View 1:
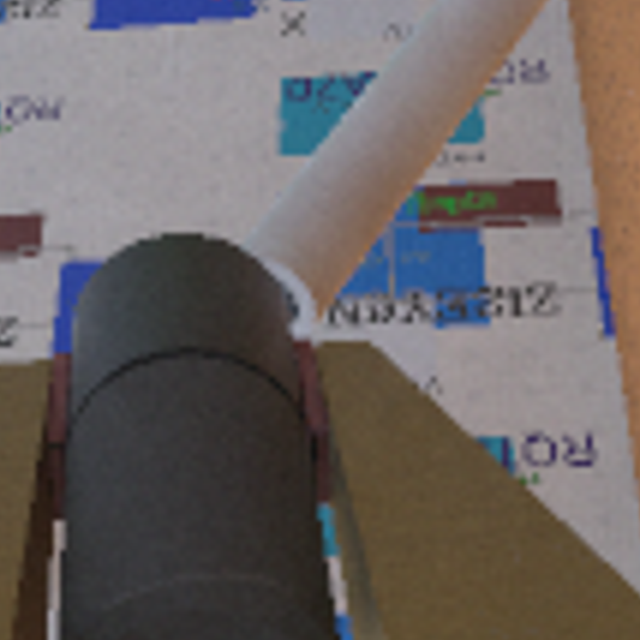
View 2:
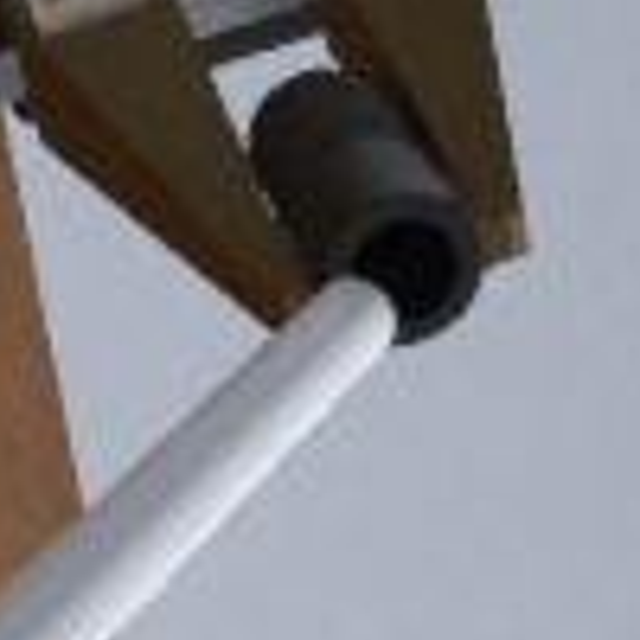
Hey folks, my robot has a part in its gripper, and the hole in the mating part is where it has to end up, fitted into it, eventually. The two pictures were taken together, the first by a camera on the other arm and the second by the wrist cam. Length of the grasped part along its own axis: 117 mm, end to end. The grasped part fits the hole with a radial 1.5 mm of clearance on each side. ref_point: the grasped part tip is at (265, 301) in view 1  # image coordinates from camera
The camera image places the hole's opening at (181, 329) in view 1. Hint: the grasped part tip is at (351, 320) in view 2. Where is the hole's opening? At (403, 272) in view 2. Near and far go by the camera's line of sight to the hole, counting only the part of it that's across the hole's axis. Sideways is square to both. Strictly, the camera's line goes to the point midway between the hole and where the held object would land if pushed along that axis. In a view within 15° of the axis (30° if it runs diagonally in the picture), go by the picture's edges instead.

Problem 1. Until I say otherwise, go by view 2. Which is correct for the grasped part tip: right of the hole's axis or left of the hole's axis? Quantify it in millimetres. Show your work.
Tip at (351, 320), hole at (403, 272)
Gap along the axis ≈ 6.4 mm
Pushed straight in, it lands at (340, 300)
Its miss has a component of 69.1 px left
Scale that way ≈ 8.87 px/mm
Offset = 69.1 / 8.87 = 7.8 mm
Answer: 7.8 mm left
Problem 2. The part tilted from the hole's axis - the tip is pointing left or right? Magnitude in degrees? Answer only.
25° right
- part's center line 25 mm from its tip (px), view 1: (371, 161)
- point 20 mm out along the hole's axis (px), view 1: (176, 234)
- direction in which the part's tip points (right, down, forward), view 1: [-0.47, 0.55, -0.68]
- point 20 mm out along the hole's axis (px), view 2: (445, 336)
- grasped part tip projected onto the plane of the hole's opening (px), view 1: (269, 334)
